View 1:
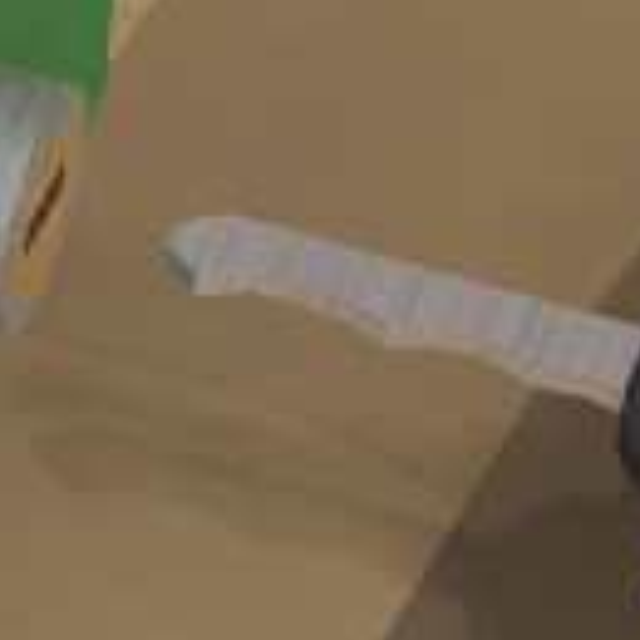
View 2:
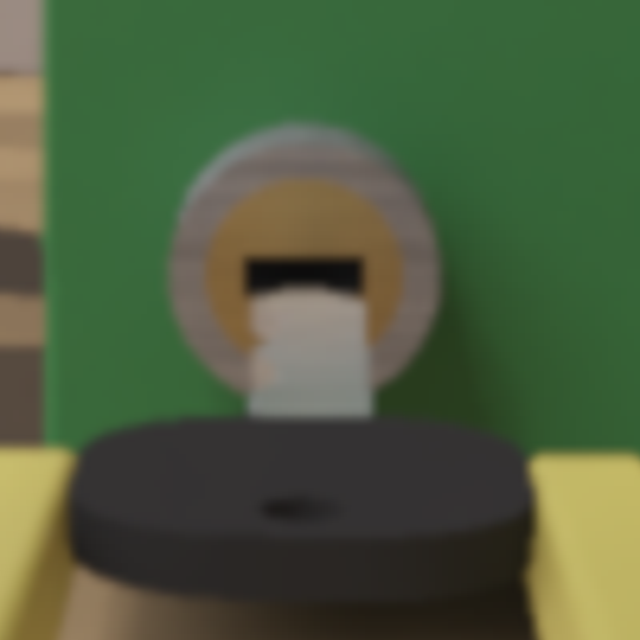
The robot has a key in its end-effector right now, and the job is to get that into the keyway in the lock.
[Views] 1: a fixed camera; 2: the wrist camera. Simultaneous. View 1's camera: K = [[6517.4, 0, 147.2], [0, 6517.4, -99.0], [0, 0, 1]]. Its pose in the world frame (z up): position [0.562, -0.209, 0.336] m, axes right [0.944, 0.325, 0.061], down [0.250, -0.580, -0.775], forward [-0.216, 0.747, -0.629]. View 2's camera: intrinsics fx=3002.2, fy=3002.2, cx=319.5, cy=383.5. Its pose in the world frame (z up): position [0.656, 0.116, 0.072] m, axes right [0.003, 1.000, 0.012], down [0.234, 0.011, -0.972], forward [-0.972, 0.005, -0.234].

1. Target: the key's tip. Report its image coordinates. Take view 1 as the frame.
(169,244)
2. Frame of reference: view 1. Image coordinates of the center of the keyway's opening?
(43,209)
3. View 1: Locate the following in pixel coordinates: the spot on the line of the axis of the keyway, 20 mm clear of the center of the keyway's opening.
(315,284)
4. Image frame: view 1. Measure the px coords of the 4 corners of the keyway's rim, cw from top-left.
(63,159), (61,189), (23,259), (25,229)
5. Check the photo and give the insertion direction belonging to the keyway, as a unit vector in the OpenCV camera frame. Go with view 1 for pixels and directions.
[-0.94, -0.25, 0.22]
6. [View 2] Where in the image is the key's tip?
(305,307)
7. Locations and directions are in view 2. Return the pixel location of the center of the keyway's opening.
(304,276)
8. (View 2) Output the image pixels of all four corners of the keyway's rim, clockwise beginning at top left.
(244,254), (364,256), (364,297), (244,296)
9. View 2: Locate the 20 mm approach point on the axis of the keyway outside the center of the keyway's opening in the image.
(303,343)
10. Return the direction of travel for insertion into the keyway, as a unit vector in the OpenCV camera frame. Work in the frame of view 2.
[0.00, -0.23, 0.97]
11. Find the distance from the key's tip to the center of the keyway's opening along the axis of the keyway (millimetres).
9
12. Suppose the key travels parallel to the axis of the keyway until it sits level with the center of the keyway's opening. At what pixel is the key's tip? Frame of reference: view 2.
(305,277)
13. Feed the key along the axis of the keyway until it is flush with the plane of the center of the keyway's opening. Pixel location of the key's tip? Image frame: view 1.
(44,209)
